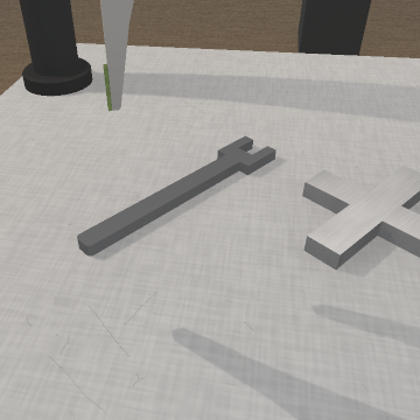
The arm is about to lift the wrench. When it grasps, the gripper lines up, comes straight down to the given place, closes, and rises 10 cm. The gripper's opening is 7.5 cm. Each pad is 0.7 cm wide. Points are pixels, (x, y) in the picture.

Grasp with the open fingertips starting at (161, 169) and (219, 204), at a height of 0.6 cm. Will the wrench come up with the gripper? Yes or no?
Yes
